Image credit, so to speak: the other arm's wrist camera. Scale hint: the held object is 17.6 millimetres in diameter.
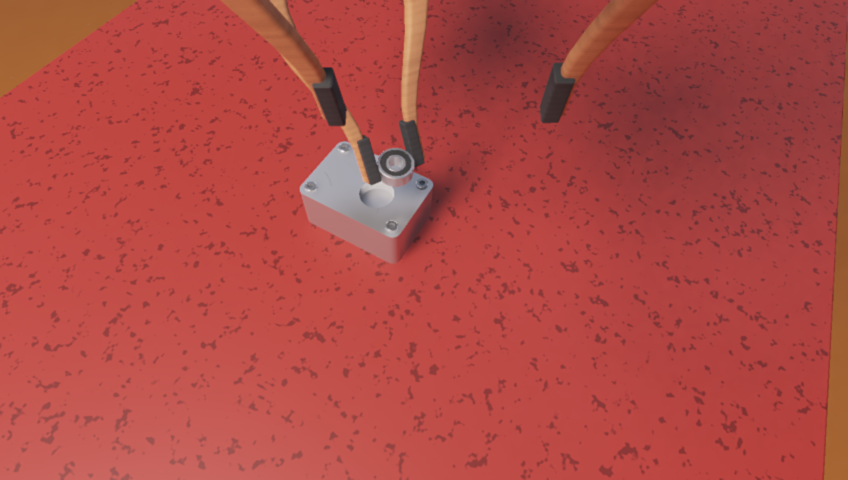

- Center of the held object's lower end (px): (395, 171)
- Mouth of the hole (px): (376, 193)
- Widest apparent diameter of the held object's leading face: 36 px
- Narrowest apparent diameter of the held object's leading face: 30 px
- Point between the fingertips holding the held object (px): (395, 172)
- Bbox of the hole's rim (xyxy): [359, 180, 394, 207]
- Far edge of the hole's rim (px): (376, 180)
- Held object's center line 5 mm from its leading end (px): (395, 165)
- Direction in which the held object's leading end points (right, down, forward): [-0.09, 0.43, 0.90]
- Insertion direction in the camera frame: [-0.04, 0.53, 0.85]
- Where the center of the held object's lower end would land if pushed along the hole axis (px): (395, 198)
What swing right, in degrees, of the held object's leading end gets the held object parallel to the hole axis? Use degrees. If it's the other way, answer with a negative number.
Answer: 3
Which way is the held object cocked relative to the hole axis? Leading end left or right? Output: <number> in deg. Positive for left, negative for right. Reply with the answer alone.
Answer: 3
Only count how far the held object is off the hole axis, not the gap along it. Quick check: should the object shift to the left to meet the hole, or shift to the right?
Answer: It should shift to the left.
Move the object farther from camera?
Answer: Yes
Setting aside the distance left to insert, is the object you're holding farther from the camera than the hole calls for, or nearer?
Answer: Nearer
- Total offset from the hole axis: 11 mm
